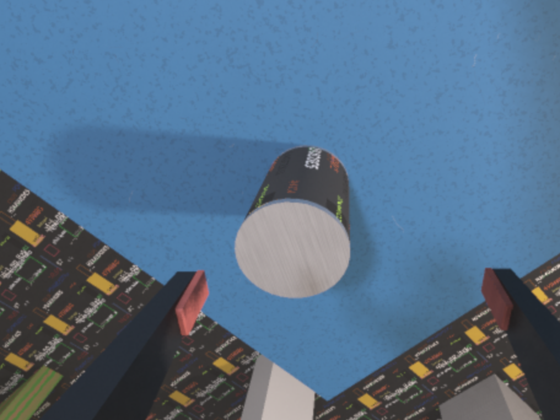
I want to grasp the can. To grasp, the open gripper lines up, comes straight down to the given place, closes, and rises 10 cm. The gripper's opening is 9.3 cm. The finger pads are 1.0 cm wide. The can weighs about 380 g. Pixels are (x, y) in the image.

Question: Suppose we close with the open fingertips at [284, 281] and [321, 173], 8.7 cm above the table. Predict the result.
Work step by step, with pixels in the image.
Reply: Way in: clear.
The fingers overlap it by 2.3 cm from their tips.
Width at the pads: 7.3 cm
Once gripped, the pads press on it head-on.
Weight: about 380 g
Center of mass: [302, 212], 0.3 cm horizontally from the middle of where it's gripped
The pads can hold that.
Answer: It's held firmly, and lifts cleanly.
